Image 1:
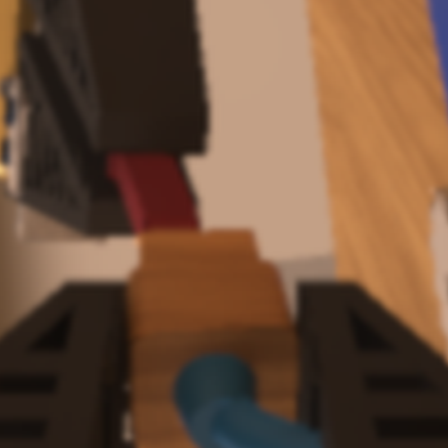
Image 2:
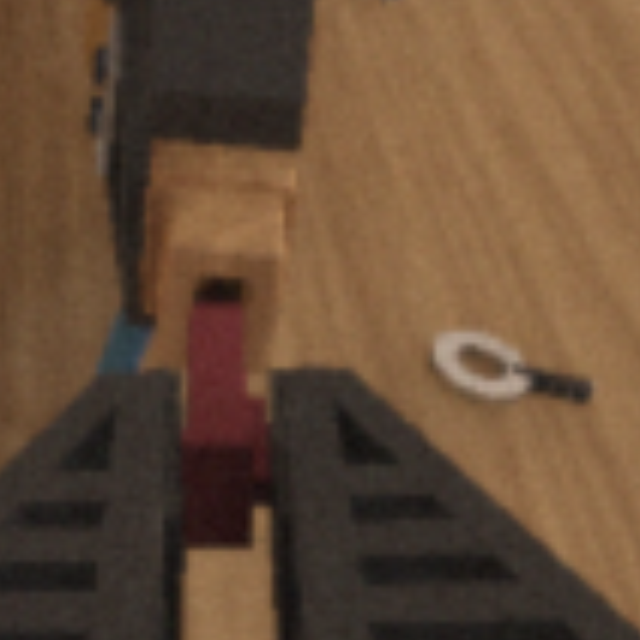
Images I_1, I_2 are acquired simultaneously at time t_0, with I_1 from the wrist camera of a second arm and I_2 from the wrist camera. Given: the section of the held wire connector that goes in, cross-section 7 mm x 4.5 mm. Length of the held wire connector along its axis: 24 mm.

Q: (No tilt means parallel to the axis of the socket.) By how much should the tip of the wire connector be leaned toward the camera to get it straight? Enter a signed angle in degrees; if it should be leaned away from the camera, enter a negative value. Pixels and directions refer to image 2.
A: 7.0°
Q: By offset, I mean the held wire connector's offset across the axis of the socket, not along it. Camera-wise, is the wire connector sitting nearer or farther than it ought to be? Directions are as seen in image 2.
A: nearer
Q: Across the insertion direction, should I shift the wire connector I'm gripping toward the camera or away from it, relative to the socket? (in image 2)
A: I should shift it away from the camera.
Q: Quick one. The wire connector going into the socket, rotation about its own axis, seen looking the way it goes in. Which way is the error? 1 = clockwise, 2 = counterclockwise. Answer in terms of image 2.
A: 2
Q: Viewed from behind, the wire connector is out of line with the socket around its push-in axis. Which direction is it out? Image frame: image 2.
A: Counterclockwise
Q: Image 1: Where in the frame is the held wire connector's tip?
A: (172, 236)
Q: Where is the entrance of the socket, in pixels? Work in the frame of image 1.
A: (196, 271)
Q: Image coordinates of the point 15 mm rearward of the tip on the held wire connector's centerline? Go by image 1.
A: (151, 183)
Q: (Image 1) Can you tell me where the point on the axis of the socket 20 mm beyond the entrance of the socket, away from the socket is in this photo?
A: (184, 196)
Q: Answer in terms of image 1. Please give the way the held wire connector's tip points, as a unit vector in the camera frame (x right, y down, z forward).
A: [0.21, 0.31, -0.93]
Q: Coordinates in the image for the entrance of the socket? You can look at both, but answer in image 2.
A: (219, 312)
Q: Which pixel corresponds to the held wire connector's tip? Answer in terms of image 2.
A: (216, 341)
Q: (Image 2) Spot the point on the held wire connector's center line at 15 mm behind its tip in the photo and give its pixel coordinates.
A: (217, 434)
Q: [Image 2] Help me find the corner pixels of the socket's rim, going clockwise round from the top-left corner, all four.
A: (196, 274), (252, 279), (242, 350), (187, 345)
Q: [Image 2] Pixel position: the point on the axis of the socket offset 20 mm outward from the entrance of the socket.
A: (222, 456)
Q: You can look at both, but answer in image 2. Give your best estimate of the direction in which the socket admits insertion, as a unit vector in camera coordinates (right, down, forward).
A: [-0.03, -0.39, 0.92]
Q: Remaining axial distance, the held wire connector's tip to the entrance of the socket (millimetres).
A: 7.8 mm
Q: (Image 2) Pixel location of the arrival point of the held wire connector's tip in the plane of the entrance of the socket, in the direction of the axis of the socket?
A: (215, 290)
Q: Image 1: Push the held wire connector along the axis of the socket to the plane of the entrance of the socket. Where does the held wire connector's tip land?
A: (176, 267)
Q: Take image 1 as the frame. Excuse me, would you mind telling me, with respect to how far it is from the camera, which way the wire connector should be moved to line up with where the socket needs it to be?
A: Farther from the camera
